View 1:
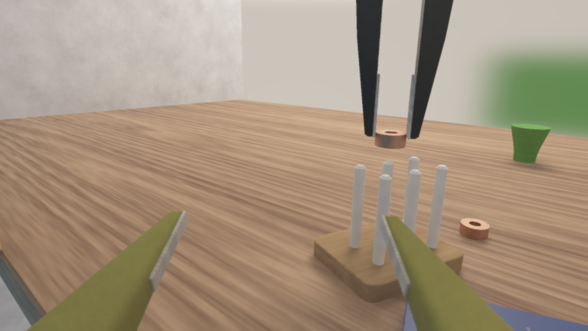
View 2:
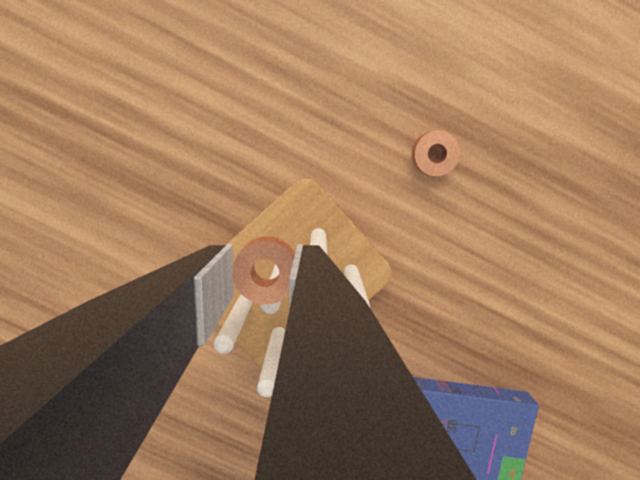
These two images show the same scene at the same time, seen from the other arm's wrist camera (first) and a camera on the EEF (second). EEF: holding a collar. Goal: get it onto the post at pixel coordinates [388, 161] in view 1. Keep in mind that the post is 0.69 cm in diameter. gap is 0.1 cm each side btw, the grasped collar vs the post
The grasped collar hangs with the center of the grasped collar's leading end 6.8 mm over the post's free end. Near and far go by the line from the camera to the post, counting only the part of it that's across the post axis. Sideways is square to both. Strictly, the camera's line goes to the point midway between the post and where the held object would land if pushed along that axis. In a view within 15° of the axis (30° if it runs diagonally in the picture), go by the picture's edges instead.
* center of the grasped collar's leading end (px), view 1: (389,145)
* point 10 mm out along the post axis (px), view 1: (390,146)
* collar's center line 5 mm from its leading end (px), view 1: (390,138)
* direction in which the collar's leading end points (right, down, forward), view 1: [-0.01, 0.96, 0.27]
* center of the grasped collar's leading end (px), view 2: (267,266)
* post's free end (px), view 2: (269,305)
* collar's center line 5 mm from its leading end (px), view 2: (266,270)
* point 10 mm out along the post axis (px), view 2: (266,315)
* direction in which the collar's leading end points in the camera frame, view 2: [0.00, -0.18, 0.98]
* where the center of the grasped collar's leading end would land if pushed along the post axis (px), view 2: (270,261)
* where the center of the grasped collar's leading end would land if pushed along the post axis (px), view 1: (389,155)

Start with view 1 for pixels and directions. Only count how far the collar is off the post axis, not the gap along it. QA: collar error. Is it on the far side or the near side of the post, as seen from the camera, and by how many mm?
Far side, 16.0 mm
